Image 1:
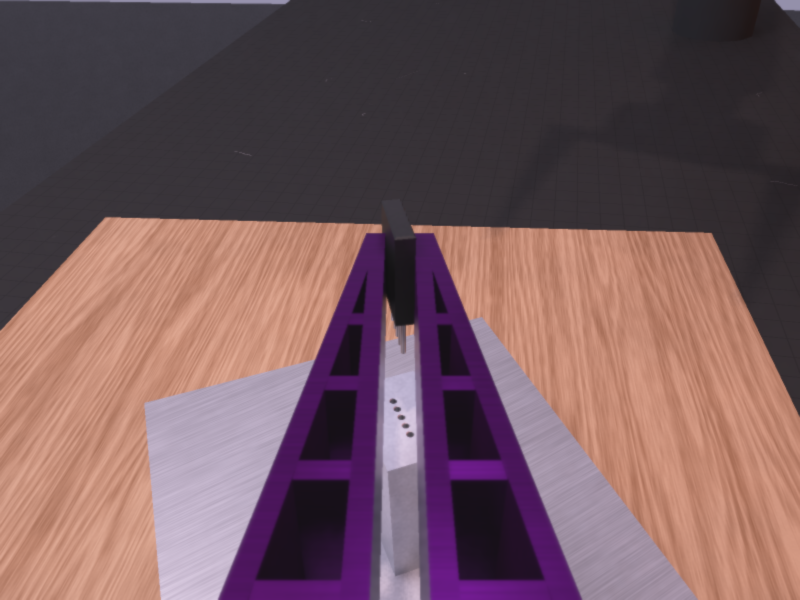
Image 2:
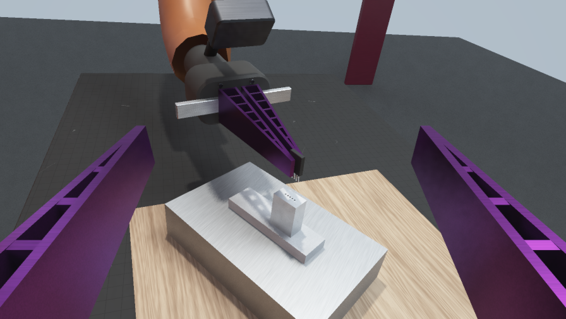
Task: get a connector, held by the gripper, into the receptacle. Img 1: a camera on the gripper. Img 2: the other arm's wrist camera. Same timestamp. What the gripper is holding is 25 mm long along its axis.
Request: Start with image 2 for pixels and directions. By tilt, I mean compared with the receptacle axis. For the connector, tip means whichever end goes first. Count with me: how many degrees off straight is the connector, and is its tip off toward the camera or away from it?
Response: 1.8 degrees, away from the camera.

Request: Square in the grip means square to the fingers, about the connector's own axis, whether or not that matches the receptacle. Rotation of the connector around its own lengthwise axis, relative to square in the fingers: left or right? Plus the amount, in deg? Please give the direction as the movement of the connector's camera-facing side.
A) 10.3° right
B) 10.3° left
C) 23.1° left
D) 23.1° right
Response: A

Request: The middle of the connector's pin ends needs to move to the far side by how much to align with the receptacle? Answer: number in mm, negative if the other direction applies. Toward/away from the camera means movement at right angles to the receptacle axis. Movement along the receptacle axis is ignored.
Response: 1

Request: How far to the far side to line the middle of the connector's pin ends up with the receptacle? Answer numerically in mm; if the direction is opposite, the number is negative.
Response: 1

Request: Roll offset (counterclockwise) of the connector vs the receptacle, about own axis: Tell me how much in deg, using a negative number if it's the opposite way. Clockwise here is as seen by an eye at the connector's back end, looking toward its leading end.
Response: -9.4

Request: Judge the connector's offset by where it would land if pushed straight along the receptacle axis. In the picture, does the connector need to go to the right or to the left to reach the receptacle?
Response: It needs to go to the left.

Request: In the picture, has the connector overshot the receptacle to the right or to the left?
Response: It has overshot to the right.

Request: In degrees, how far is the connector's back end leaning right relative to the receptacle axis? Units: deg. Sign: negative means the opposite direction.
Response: -1.3
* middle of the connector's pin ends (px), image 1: [398, 335]
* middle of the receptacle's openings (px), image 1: [401, 417]
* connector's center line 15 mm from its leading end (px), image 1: [398, 268]
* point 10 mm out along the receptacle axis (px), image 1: [399, 380]
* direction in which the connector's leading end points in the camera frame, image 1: [0.00, 0.82, 0.58]
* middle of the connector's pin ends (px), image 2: [294, 178]
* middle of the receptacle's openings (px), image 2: [290, 196]
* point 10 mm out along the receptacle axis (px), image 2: [291, 187]
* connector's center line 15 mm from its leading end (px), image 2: [296, 163]
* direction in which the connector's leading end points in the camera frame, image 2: [-0.09, 0.81, 0.57]
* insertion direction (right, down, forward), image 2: [-0.11, 0.83, 0.55]
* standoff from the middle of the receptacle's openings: 20 mm
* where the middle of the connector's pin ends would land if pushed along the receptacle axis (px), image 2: [290, 198]
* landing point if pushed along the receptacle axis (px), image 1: [401, 412]
